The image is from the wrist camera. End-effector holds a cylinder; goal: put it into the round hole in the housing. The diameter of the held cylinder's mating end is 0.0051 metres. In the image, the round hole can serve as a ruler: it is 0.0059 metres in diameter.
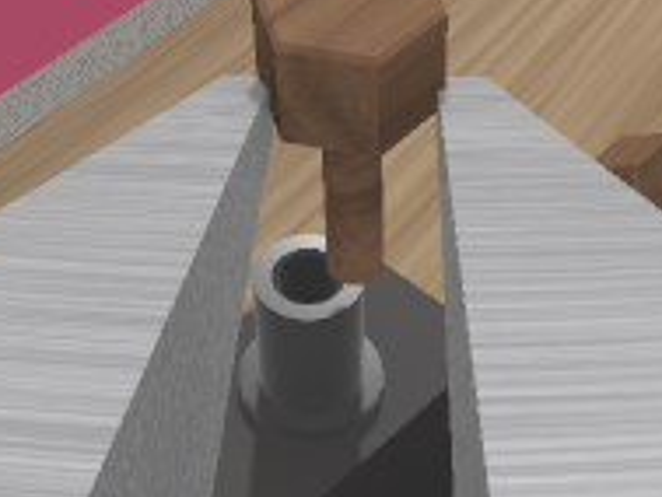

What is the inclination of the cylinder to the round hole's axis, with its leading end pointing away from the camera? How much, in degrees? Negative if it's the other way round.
0
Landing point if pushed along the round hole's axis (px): (355, 291)
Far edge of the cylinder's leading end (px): (354, 243)
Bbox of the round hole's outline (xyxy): [276, 252, 340, 300]
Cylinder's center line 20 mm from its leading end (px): (350, 113)
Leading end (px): (355, 264)
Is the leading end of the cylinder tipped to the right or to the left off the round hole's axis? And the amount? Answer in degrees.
1° right
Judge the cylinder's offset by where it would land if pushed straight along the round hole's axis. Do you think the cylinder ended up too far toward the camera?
Yes
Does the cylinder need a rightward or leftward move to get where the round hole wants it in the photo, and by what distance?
Leftward, 4 mm
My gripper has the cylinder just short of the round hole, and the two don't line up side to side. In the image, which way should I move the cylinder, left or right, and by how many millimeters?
Left, 4 mm
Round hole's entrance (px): (308, 276)
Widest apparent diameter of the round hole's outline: 64 px
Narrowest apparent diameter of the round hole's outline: 48 px
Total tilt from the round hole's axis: 1°
